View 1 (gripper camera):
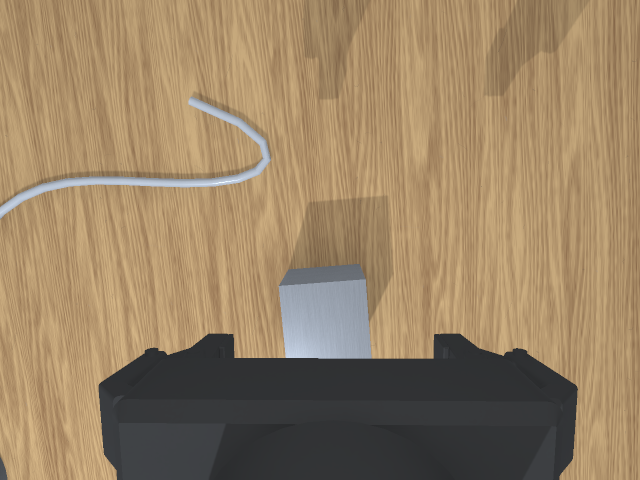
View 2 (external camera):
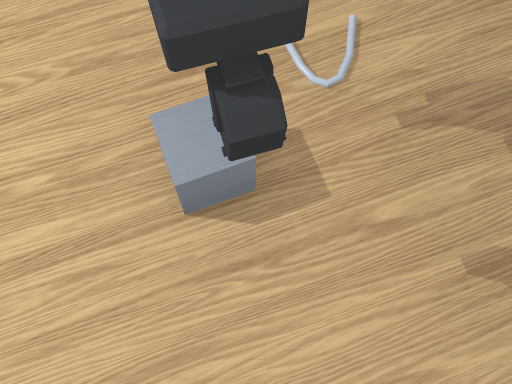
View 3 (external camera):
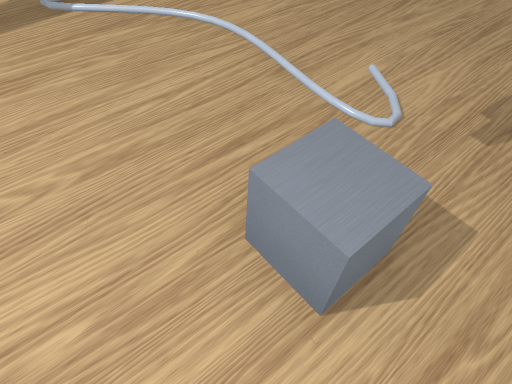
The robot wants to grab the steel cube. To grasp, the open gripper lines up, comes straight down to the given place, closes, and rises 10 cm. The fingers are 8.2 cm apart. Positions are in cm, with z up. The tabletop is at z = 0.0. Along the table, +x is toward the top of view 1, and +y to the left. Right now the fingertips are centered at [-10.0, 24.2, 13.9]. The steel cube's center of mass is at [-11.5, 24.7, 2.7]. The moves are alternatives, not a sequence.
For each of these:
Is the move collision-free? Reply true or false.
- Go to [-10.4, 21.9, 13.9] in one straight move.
true
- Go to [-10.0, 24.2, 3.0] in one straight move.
true
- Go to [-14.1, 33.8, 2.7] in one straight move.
false
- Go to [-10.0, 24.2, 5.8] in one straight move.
true
